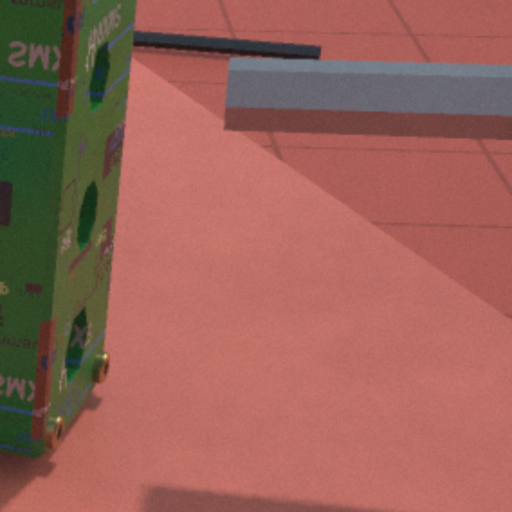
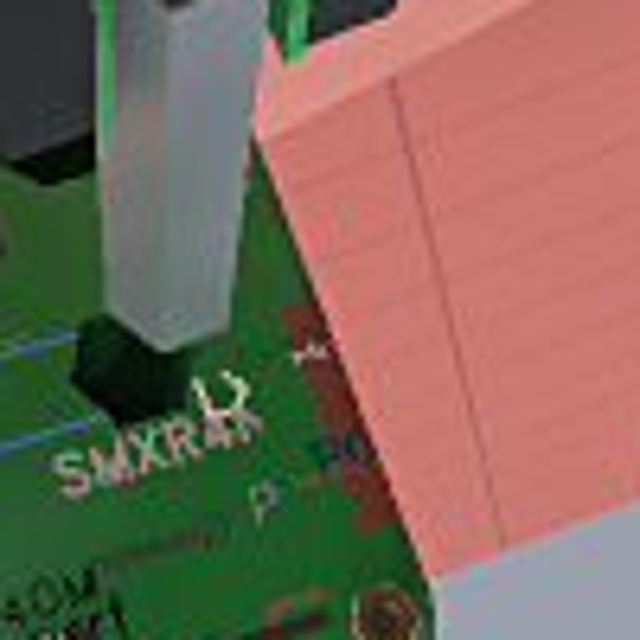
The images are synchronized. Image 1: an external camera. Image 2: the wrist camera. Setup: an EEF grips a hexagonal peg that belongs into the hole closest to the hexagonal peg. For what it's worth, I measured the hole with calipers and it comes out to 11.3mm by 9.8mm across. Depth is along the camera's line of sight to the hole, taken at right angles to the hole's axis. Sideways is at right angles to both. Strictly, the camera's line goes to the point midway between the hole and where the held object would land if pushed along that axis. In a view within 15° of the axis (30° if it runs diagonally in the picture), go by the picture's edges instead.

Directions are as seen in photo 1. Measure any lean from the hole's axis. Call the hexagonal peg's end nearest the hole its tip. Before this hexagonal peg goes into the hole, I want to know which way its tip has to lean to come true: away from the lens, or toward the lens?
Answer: Away from the lens
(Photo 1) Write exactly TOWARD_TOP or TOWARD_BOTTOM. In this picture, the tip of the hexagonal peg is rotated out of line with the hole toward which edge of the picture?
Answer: TOWARD_BOTTOM
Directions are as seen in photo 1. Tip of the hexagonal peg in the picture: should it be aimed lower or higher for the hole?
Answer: higher
